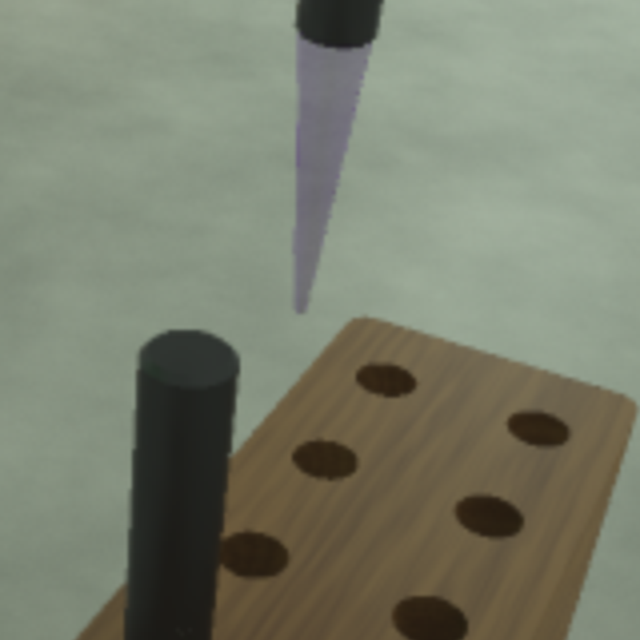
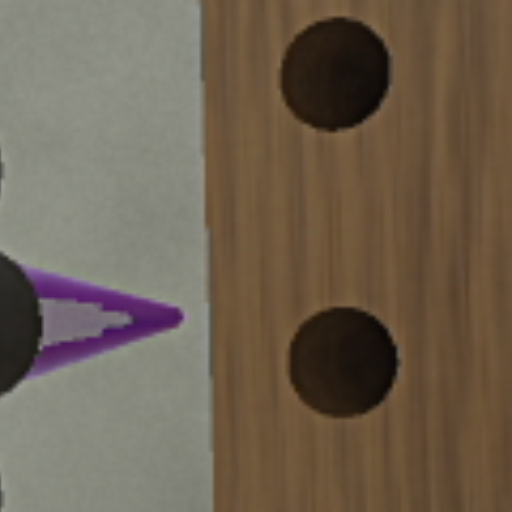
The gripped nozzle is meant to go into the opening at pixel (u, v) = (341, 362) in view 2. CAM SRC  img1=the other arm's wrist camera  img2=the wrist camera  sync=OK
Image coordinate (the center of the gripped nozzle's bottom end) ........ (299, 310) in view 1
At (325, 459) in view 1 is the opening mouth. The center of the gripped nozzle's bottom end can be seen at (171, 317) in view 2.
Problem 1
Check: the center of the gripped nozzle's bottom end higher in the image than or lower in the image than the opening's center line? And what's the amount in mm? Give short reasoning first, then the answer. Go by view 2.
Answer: Tip at (171, 317), opening at (341, 362)
Gap along the axis ≈ 22.6 mm
Pushed straight in, it lands at (245, 314)
Its miss has a component of 55.2 px toward the top of the picture
Scale that way ≈ 10.12 px/mm
Offset = 55.2 / 10.12 = 5.5 mm
=> higher, 5.5 mm
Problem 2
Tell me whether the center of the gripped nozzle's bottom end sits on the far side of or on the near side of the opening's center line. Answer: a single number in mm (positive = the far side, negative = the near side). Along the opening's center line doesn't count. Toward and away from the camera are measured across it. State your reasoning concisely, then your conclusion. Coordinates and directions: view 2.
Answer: View 2: tip at (171, 317), opening at (341, 362)
View 1: tip at (299, 310), opening at (325, 459)
Let g be the gap along the axis, d the offset away from view 2's camera, and s the offset downward in view 2
s ≈ -5.5 mm
In view 2 it looks 14.5 mm out along the axis: 0.25 g + 0.97 d + 0.05 s = 14.5
In view 1 it looks 22.8 mm out along the axis: 0.81 g + 0.16 d - 0.57 s = 22.8
Solving: g = 22.4 mm, d = 9.5 mm
=> 9.5
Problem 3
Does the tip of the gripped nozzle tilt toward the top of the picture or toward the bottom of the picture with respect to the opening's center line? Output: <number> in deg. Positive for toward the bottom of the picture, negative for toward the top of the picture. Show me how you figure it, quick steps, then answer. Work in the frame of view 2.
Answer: Tip at (171, 317)
30 mm back along its center line: (47, 321)
If it were straight, that would be at (47, 321)
The difference has a component of 0.0 px toward the bottom of the picture
At about 12.73 px/mm, that's 0.0 / 12.73 = 0.0 mm
Its tail end leans asin(0.0 / 30) = 0° that way
=> 0
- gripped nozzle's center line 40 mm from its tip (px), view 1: (331, 67)
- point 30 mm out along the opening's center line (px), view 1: (349, 301)
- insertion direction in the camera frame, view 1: [-0.07, 0.79, 0.61]
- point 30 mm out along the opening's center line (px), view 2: (252, 373)
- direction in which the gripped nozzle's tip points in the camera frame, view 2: [0.46, -0.07, 0.88]
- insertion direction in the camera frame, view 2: [0.46, -0.07, 0.88]
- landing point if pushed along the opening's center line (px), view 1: (284, 426)
